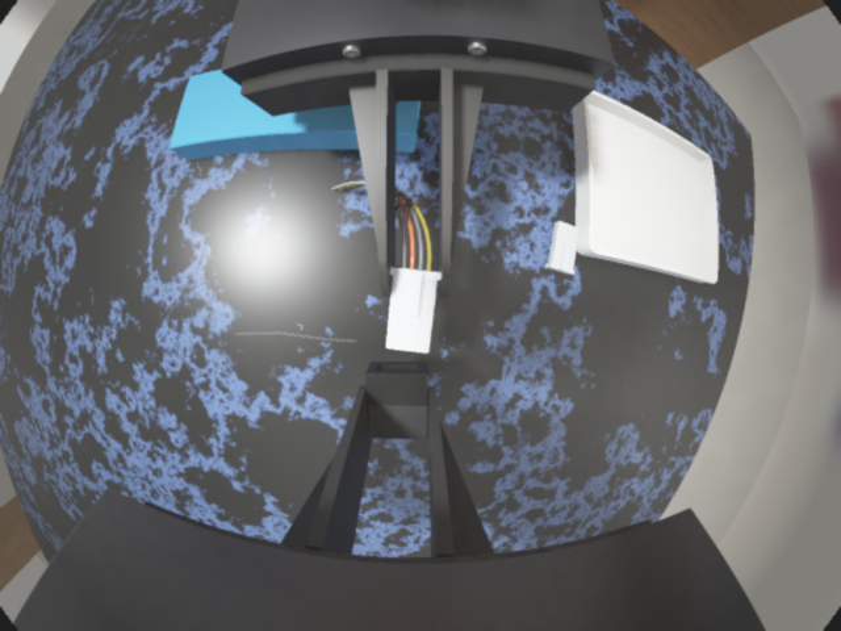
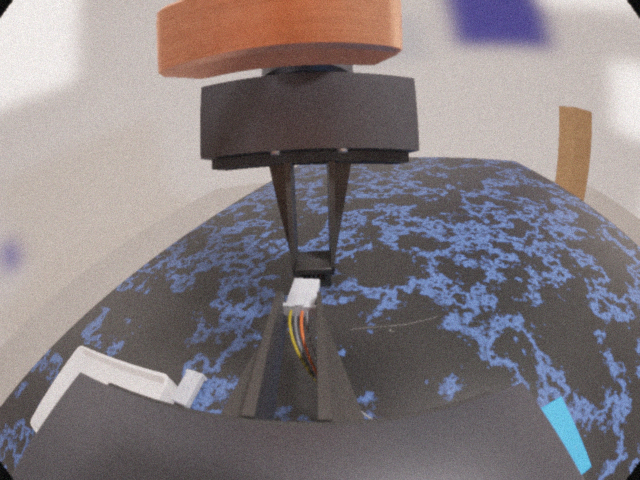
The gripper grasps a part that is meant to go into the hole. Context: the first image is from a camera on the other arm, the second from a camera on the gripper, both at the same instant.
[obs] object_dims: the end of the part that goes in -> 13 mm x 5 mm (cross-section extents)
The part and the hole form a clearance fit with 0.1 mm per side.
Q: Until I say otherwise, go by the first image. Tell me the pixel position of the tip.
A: (407, 348)

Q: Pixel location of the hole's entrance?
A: (397, 367)

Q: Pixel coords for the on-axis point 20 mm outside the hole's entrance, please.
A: (396, 306)

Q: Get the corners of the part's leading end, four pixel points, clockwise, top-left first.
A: (388, 343), (428, 348), (428, 353), (385, 348)

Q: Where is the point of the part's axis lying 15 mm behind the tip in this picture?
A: (412, 301)

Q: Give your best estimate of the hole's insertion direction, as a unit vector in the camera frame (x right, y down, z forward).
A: [0.00, 0.98, 0.20]

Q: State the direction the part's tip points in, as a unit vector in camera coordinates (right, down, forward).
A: [-0.11, 0.97, 0.21]

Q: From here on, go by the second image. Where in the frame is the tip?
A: (307, 282)

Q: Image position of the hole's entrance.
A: (313, 278)

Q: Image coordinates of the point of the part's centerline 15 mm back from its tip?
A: (302, 299)

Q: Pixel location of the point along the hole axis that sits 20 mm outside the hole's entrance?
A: (313, 299)

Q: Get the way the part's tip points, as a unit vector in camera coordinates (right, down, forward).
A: [0.09, -0.36, 0.93]

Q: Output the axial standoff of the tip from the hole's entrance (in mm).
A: 7 mm

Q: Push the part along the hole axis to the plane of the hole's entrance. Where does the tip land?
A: (307, 276)

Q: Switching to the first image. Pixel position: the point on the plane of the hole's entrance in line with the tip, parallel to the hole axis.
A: (408, 369)

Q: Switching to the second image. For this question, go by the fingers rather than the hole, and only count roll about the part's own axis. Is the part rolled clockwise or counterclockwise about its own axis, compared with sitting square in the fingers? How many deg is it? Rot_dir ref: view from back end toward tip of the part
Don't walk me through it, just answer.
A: 0.0°

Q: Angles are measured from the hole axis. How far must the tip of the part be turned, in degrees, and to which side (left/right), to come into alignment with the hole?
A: 6.4 degrees, left

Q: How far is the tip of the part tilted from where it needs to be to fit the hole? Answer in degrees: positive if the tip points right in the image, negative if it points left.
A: +6.4°

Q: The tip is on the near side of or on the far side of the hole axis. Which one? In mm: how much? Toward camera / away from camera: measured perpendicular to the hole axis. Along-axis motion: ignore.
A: near side, 1 mm

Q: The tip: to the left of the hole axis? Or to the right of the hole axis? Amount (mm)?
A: left, 3 mm

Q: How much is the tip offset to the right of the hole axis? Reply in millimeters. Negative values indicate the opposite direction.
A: -3

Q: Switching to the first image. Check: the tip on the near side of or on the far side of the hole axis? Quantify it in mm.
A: near side, 2 mm

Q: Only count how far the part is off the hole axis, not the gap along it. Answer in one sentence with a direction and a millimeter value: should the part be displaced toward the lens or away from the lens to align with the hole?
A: It should be displaced 2 mm away from the lens.

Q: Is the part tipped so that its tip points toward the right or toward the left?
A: Its tip points toward the left.

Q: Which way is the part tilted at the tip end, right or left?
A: Left
